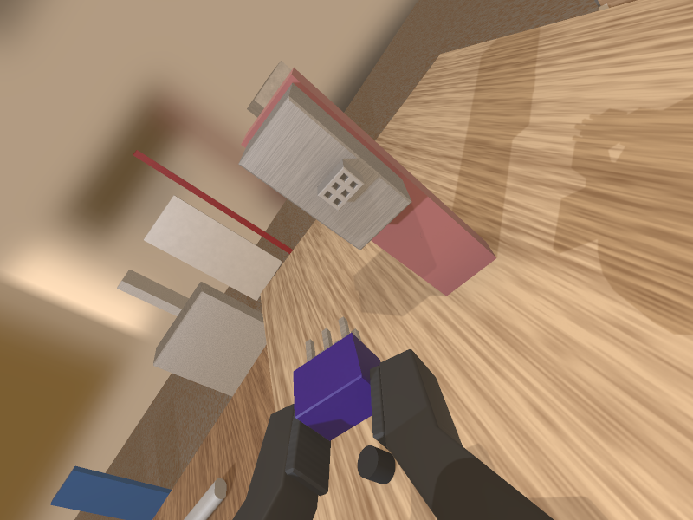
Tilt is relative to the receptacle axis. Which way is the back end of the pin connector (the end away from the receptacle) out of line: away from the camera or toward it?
Toward it
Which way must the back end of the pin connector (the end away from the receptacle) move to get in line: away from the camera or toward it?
Away from the camera
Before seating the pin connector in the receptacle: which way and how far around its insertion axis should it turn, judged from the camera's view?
counterclockwise 13°
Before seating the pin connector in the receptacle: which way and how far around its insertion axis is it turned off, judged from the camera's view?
clockwise 13°
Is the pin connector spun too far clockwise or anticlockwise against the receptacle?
clockwise
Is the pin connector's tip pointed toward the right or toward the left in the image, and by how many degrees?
Toward the left, 5°
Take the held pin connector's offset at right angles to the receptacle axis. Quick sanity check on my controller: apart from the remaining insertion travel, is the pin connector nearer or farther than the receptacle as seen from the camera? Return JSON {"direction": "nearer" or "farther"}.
{"direction": "farther"}
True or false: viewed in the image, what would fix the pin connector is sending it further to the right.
True
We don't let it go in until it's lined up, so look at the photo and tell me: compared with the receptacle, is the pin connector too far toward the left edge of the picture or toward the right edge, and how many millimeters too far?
Toward the left edge, 6 mm
